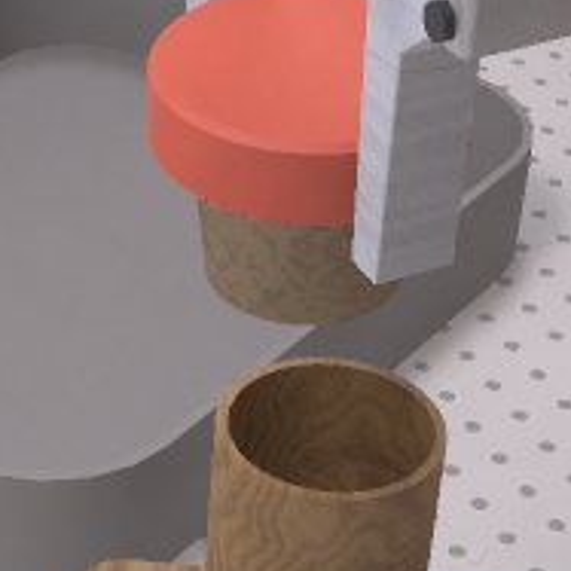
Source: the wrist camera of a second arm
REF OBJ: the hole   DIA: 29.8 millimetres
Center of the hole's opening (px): [331, 425]
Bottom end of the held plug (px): [303, 267]
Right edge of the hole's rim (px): [435, 436]
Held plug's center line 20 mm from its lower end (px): [308, 139]
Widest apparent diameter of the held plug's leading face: 195 px
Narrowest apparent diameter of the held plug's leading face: 113 px
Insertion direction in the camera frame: [-0.05, 0.81, 0.59]
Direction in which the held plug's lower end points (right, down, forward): [-0.01, 0.79, 0.61]
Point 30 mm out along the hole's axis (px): [351, 249]
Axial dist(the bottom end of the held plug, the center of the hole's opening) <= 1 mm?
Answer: No
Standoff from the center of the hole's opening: 29.0 mm
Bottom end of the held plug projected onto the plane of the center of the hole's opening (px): [286, 438]
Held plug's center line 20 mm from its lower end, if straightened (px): [315, 137]
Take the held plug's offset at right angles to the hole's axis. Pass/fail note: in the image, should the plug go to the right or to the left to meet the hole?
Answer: To the right
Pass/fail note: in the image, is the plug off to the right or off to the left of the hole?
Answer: Off to the left
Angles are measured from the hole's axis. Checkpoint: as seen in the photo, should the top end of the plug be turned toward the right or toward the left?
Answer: right
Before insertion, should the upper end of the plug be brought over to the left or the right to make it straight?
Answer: right
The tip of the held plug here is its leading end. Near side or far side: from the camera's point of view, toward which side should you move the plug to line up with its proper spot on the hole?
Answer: Far side
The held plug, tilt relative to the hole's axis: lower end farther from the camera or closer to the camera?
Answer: Farther
